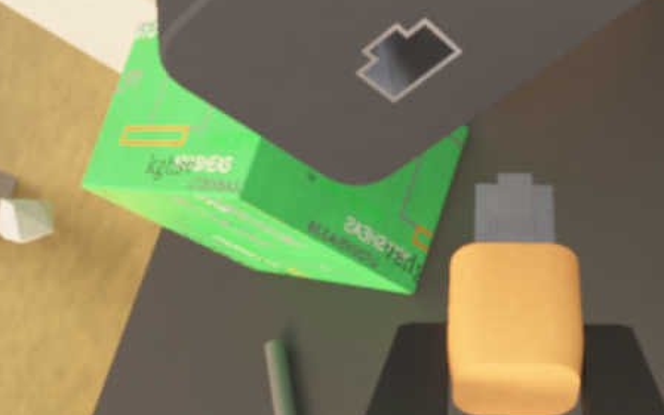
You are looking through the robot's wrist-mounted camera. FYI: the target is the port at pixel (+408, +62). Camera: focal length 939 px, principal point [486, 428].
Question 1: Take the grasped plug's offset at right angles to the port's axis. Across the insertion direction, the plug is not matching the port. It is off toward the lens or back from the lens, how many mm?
Back from the lens, 19 mm.
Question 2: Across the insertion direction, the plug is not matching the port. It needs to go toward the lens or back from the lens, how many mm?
Toward the lens, 19 mm.
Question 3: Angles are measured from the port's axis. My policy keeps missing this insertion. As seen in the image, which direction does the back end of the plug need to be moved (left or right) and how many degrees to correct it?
Right, 10 degrees
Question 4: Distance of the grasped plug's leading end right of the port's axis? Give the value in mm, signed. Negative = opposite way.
11
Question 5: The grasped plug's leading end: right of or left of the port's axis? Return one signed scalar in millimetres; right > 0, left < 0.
11
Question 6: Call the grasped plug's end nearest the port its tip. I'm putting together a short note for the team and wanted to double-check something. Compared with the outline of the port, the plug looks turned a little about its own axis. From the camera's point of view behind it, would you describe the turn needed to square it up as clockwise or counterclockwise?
Counterclockwise
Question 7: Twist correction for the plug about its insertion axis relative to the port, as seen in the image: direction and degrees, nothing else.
counterclockwise 38°
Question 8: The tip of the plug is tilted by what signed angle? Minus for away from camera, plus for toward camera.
-9°
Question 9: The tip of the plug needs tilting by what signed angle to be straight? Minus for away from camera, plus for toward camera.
+9°
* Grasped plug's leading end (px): [513, 199]
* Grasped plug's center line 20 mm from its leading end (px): [514, 298]
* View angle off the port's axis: 44 degrees
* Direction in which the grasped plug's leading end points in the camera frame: [0.01, -0.84, 0.54]
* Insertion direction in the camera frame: [-0.18, -0.89, 0.42]
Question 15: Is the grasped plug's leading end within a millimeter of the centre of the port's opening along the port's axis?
No
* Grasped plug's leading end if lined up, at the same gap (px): [422, 131]
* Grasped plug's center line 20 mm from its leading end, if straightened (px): [539, 308]
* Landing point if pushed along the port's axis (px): [497, 135]
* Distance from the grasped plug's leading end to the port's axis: 22 mm
